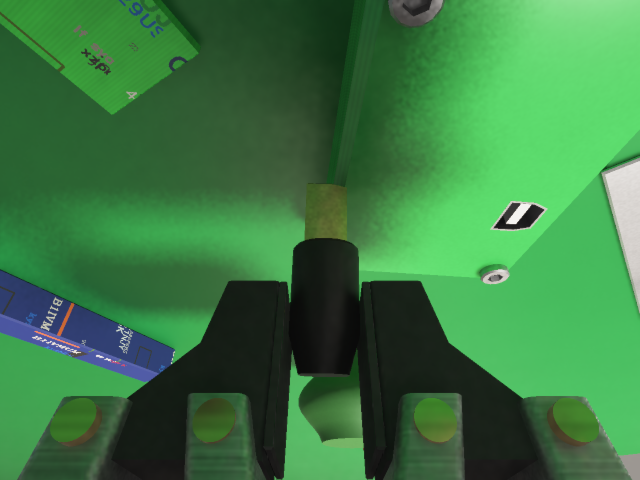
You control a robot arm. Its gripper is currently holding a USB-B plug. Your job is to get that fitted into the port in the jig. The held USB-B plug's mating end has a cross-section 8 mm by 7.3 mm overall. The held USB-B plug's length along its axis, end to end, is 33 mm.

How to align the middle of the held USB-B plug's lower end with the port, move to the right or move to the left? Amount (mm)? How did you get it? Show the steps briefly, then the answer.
Tip at (326, 193), port at (519, 217)
Gap along the axis ≈ 1.1 mm
Pushed straight in, it lands at (326, 189)
Its miss has a component of 182.5 px to the left
Scale that way ≈ 5.19 px/mm
Offset = 182.5 / 5.19 = 35.2 mm
Final answer: right, 35.2 mm

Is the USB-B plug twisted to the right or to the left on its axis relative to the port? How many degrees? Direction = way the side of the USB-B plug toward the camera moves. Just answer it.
left, 6°

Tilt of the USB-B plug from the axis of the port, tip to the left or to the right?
right

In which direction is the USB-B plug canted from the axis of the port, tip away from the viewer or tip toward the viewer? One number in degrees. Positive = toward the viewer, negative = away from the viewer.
13

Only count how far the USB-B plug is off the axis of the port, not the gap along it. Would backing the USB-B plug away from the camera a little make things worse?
No

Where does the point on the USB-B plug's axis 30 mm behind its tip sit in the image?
(323, 358)

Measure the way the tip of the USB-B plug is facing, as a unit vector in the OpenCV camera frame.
[0.02, -0.92, 0.39]

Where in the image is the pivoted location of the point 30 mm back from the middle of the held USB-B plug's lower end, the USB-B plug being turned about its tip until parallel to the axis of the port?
(326, 347)
